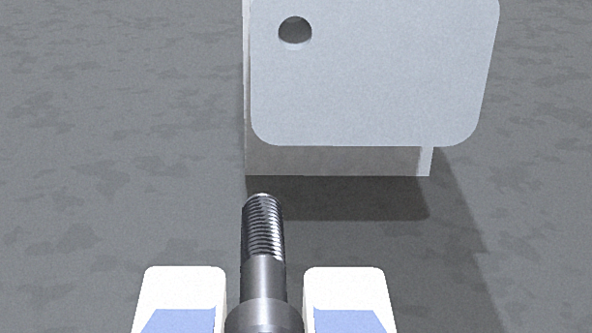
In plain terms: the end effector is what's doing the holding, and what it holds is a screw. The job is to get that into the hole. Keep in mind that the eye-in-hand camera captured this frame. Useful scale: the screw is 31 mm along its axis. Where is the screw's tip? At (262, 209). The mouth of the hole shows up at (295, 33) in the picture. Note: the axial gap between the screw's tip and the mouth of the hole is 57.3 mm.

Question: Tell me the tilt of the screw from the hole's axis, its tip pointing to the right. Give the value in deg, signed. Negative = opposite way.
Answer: -1
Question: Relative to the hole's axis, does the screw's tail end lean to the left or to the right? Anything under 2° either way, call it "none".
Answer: none
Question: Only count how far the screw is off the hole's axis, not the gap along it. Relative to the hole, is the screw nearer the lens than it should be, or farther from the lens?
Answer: Farther
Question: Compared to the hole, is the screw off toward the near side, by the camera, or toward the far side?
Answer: Toward the far side, 6.0 mm.
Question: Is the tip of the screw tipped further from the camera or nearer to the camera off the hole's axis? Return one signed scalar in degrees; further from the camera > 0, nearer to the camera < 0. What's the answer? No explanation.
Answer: 0
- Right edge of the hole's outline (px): (312, 32)
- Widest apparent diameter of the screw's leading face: 40 px
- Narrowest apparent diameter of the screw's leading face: 34 px
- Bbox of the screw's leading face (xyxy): [242, 192, 281, 226]
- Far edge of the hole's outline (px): (295, 50)
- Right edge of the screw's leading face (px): (282, 208)
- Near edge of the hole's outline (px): (294, 16)
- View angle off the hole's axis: 19°
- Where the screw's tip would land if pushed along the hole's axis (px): (262, 64)
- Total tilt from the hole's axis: 1°
